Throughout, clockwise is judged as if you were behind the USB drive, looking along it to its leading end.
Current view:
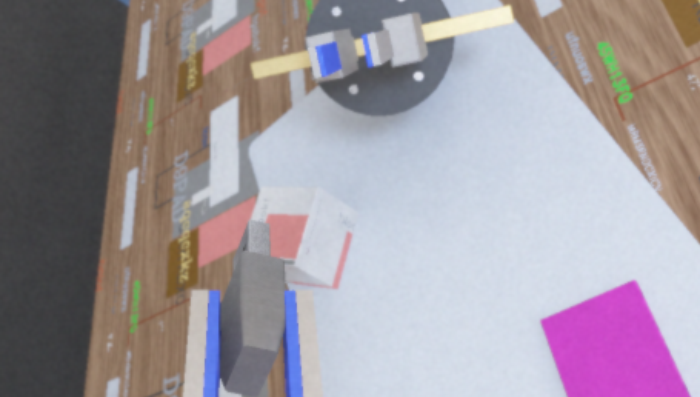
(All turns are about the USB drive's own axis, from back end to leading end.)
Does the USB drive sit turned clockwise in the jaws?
Yes
